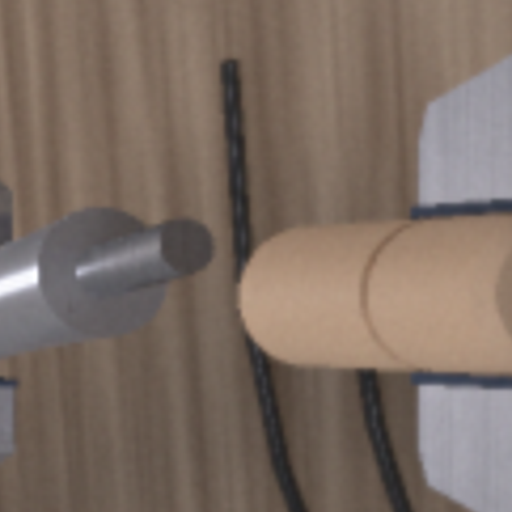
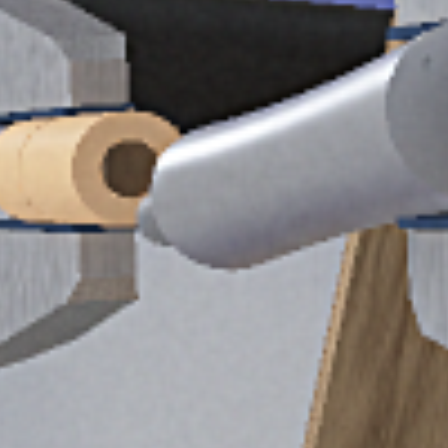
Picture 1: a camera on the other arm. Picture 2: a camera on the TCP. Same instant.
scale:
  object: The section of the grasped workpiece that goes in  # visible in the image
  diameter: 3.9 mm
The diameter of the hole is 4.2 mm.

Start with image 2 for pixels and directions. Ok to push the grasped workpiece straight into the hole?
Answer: No. Swing the grasped workpiece's rear end 7° down in the image, pivoting on its tip. Move the grasped workpiece 3 mm up in the image and 2 mm farther from the camera. Then slide it straight in.
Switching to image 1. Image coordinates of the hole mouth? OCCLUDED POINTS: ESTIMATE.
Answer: (309, 296)
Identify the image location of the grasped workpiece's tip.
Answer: (186, 245)
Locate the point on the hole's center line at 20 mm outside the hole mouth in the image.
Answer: (154, 297)
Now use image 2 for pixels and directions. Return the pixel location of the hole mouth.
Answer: (131, 168)
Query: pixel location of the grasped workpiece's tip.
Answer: (164, 218)
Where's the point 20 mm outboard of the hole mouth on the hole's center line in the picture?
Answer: (235, 166)
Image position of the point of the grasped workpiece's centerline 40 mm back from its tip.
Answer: (417, 133)
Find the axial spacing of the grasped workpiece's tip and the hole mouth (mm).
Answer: 12 mm
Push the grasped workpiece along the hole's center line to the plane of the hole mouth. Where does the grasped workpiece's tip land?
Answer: (108, 216)
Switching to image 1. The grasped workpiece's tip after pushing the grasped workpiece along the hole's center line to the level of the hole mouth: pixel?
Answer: (279, 240)
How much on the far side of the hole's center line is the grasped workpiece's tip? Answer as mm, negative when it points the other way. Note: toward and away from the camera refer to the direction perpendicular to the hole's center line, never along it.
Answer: -2
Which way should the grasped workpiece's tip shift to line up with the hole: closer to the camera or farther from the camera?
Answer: Farther
